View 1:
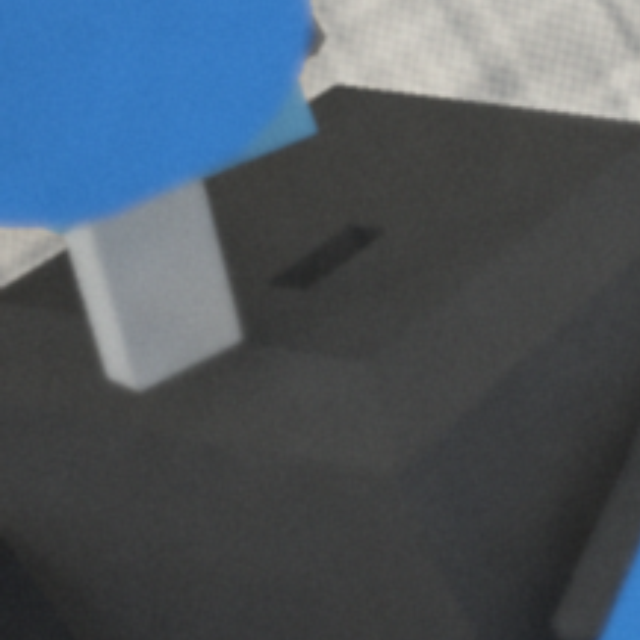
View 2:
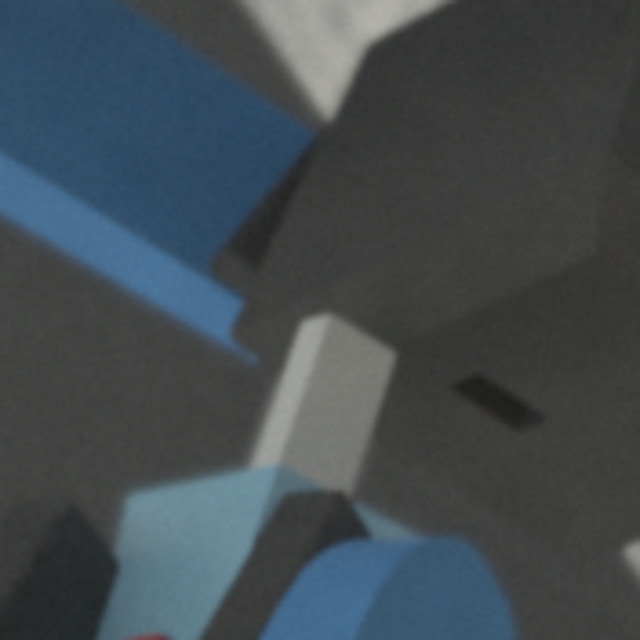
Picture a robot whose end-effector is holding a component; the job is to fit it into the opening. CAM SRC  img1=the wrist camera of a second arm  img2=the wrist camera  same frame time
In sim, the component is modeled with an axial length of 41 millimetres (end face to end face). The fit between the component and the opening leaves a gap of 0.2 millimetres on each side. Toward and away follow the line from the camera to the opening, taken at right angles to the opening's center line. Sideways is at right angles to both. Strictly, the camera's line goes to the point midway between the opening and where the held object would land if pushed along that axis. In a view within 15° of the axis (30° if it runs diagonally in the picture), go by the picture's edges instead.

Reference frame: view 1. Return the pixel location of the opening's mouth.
[328, 256]

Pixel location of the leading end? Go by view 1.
[177, 359]

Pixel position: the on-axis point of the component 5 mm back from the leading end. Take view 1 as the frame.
[143, 239]

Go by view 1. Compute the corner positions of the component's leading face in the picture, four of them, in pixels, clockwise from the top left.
[109, 380], [214, 328], [242, 340], [137, 392]

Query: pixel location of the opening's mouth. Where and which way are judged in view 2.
[498, 403]

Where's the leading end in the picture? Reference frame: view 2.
[350, 336]

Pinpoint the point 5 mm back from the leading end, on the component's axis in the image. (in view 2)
[314, 443]

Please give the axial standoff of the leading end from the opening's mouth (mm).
0.7 mm

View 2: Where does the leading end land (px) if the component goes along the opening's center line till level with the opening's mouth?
[355, 323]

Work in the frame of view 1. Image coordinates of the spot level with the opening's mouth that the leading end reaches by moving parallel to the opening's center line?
[185, 374]

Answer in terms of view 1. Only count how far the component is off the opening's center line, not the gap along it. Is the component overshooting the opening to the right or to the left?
left

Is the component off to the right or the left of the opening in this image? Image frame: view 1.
The left

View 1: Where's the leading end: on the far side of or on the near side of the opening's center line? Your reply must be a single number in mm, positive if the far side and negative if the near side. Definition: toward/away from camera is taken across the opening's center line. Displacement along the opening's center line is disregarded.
-4.3

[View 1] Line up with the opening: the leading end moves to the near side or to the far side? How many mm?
Far side, 4.3 mm

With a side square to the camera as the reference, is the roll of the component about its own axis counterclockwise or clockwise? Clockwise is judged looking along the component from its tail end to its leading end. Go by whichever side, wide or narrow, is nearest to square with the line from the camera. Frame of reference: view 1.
Counterclockwise

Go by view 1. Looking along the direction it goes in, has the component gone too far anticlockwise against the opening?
No

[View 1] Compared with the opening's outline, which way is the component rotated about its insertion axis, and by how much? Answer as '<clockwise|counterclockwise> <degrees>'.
clockwise 8.0

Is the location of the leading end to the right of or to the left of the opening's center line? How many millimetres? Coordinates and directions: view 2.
Left, 6.3 mm
